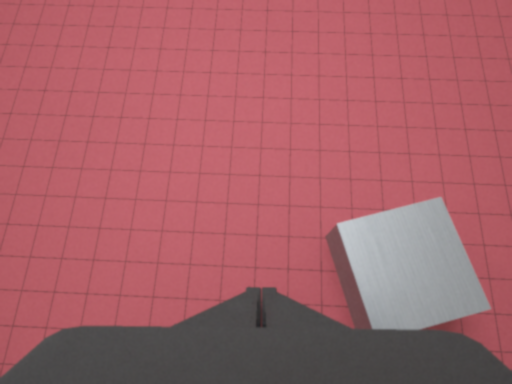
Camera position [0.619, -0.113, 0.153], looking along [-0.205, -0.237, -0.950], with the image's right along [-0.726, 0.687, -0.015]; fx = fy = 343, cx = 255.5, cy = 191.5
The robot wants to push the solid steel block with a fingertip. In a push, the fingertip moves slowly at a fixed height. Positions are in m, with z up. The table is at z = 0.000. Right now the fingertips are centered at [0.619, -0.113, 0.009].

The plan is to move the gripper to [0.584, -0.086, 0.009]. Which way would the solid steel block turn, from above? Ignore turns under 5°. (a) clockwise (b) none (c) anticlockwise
c

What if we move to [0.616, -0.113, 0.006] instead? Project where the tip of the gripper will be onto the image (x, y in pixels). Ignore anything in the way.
[266, 299]

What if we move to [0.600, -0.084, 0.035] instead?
[369, 332]
